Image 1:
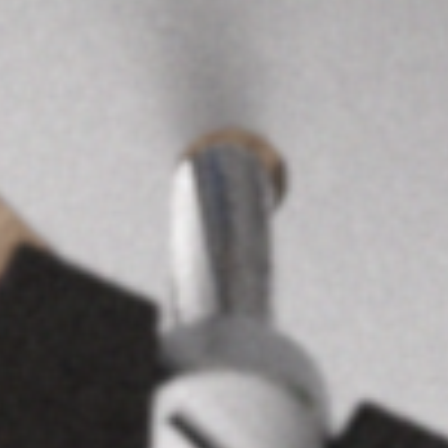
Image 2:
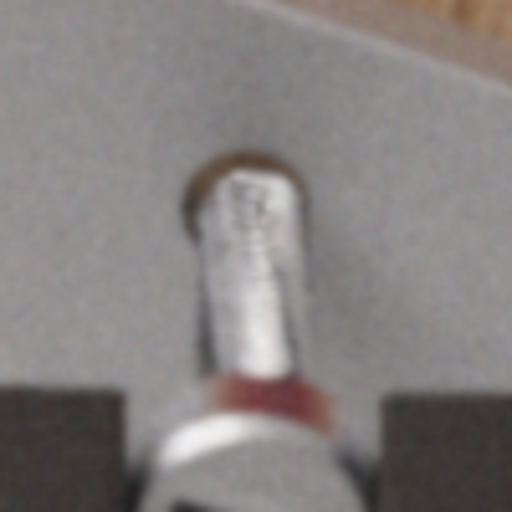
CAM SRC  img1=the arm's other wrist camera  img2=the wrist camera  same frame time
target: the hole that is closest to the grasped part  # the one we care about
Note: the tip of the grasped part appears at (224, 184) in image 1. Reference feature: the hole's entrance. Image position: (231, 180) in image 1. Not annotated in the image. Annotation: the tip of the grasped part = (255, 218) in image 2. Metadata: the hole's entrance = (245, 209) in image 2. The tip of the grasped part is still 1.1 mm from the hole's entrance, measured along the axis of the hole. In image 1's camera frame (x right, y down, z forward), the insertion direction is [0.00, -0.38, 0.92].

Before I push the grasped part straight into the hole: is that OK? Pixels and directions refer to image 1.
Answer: Yes. It's lined up and straight, so guide it straight in.
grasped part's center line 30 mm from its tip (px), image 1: (223, 445)
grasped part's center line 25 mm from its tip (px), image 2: (252, 460)
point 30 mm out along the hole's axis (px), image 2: (241, 505)
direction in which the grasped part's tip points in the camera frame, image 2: [0.00, -0.38, 0.92]
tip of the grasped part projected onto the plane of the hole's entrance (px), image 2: (255, 209)
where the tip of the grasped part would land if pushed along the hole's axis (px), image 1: (224, 176)
